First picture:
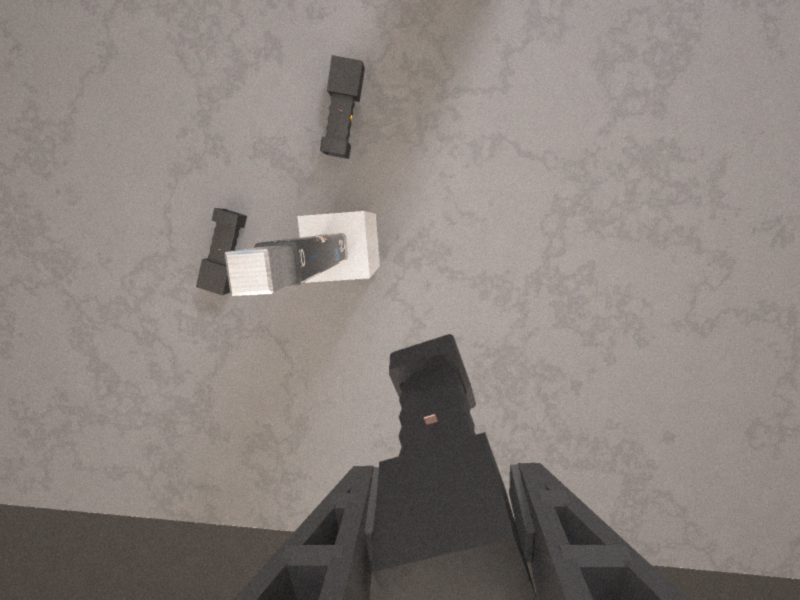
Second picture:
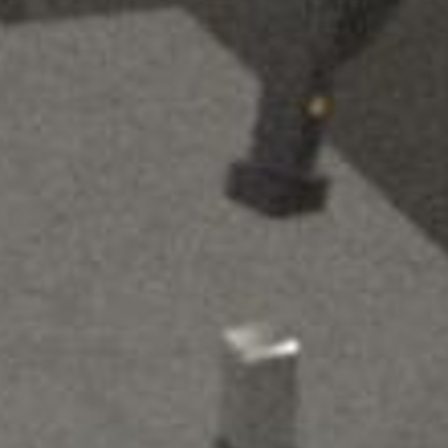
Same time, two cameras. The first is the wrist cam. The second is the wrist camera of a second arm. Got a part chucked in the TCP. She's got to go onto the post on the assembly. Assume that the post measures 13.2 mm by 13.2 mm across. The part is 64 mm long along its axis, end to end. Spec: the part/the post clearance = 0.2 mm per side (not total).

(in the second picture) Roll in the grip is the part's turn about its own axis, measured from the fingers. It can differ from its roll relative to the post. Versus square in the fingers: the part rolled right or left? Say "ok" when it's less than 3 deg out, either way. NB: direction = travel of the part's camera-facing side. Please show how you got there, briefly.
Across its leading end, its midline runs from (248, 191) to (300, 217)
Square in the fingers, that would run from (256, 191) to (292, 218)
So it's rolled about 15° right
Final answer: Right

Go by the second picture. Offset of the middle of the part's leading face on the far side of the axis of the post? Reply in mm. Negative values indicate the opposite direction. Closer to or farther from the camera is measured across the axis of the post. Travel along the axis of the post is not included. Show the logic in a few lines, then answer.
The second picture: leading end at (274, 204), post at (258, 337)
The first picture: leading end at (430, 370), post at (247, 273)
Let g be the gap along the axis, d the offset away from the second picture's camera, and s the offset to the right in the second picture
s ≈ 3.4 mm
In the second picture it looks 33.9 mm out along the axis: 0.87 g + 0.49 d = 33.9
In the first picture it looks -39.3 mm out along the axis: 0.39 g - 0.71 d + 0.59 s = -39.3
Solving: g = 4.7 mm, d = 60.8 mm
Final answer: 60.8

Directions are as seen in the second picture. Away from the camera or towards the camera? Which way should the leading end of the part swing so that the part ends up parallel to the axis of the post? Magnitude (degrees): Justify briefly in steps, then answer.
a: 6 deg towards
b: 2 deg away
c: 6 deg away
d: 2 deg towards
If it were straight, the part would be seen about 66° from end-on
It's seen about 72° from end-on
Its back end leans 72 - 66 = 6° away from the camera, so its leading end points towards the camera
Final answer: c

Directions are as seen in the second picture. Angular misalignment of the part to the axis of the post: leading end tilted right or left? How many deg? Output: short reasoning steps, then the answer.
Leading end at (274, 204)
50 mm back along its center line: (311, 5)
If it were straight, that would be at (276, 7)
The difference has a component of 35.3 px right
At about 4.23 px/mm, that's 35.3 / 4.23 = 8.3 mm
Its back end leans asin(8.3 / 50) = 10° that way, so its leading end points left
Final answer: 10 deg left

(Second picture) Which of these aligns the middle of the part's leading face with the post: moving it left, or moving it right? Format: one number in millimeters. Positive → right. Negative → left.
-3.4

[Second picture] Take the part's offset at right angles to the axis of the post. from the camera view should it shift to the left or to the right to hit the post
to the left

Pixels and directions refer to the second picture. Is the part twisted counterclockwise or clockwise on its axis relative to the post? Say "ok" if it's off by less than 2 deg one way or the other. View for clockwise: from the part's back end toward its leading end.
Counterclockwise
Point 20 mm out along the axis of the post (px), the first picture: (216, 282)
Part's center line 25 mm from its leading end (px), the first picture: (437, 424)
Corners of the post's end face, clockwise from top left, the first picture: (225, 254), (264, 251), (269, 291), (231, 293)
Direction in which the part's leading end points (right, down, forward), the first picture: [0.02, -0.39, 0.92]
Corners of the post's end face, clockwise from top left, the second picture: (222, 331), (269, 320), (294, 343), (246, 355)
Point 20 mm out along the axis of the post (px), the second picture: (258, 254)
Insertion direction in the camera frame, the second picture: [0.02, 0.85, 0.53]
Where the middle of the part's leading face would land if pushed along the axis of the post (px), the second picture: (273, 221)
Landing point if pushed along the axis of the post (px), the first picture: (430, 365)
